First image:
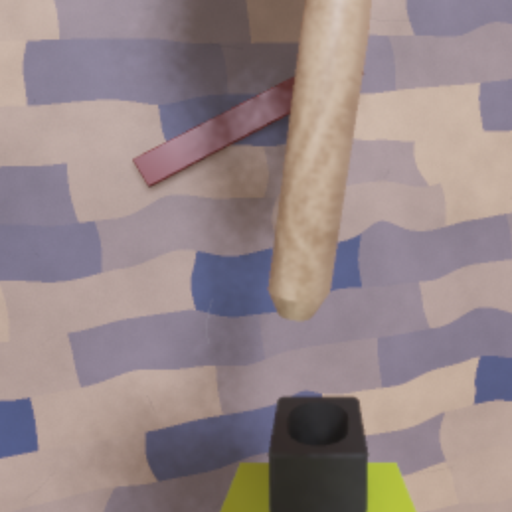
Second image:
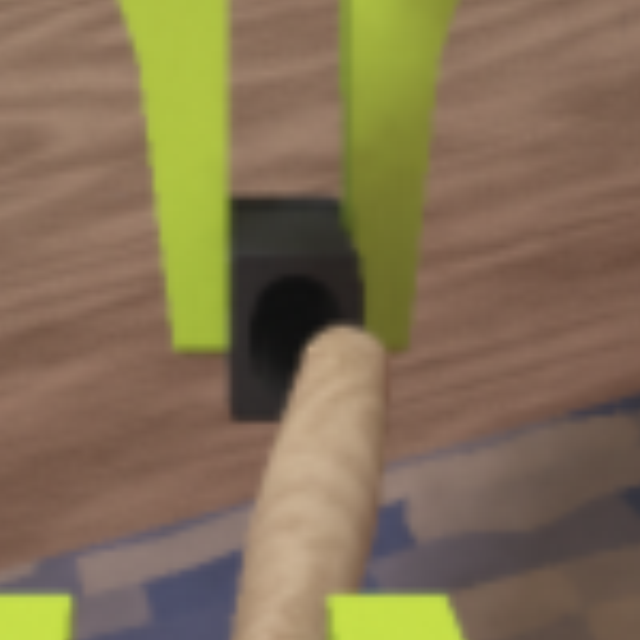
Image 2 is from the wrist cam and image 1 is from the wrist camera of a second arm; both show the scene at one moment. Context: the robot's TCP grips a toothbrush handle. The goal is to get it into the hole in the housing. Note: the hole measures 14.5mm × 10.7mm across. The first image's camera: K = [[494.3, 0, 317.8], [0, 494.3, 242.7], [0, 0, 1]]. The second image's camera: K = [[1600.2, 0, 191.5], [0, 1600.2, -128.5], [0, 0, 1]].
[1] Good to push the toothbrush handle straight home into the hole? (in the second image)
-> No. Swing the toothbrush handle's tail end 8 degrees right, pivoting on its leading end. Roll it 17 degrees counterclockwise, as seen from its tail end. Move the toothbrush handle 3.6 mm left. Then push it straight in.
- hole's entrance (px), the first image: (318, 422)
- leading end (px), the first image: (296, 313)
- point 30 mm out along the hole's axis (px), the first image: (318, 252)
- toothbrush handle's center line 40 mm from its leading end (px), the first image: (331, 65)
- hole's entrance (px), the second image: (296, 337)
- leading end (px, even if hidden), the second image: (342, 381)
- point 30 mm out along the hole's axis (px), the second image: (315, 408)
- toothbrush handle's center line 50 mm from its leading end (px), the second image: (307, 548)
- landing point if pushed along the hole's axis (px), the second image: (327, 337)
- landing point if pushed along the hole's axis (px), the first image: (297, 422)
